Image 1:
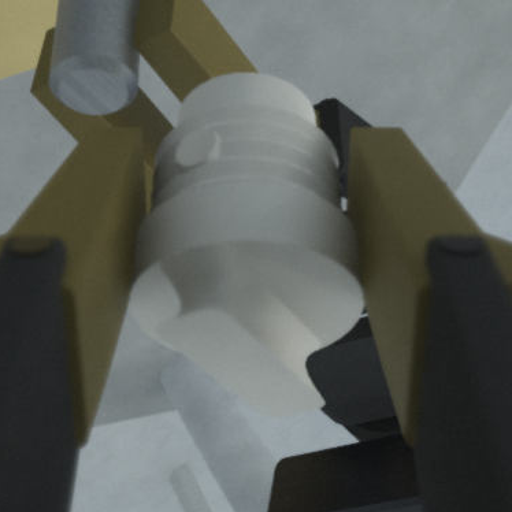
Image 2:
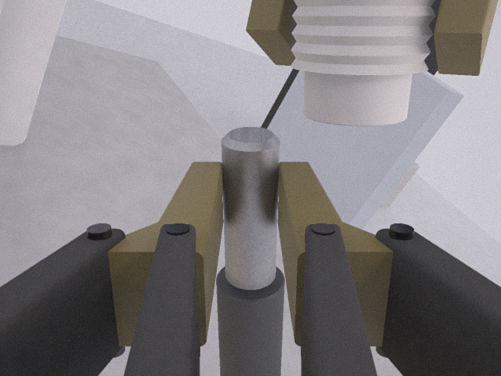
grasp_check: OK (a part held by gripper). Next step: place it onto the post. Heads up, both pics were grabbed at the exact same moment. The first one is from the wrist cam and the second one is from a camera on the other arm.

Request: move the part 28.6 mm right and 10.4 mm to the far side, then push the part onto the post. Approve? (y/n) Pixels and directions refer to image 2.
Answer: No. That move goes the wrong way. Swing the part's back end 6° to the near side, pivoting on its leading end. Move the part 28.6 mm left and 10.4 mm to the far side. Then slide it straight on.
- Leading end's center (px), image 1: x=246, y=122
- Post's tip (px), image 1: x=93, y=92
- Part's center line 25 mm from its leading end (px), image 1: x=246, y=225
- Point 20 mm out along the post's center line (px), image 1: x=87, y=173
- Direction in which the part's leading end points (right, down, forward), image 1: [-0.01, -0.78, 0.63]
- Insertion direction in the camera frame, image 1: [-0.06, -0.83, 0.56]
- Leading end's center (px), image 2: x=353, y=114
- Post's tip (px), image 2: x=250, y=134
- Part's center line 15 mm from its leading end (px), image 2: x=358, y=56
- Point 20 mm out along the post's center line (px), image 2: x=250, y=67
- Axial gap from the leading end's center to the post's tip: 10.4 mm
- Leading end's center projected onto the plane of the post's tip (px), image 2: x=349, y=151
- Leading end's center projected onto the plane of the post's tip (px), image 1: x=244, y=83
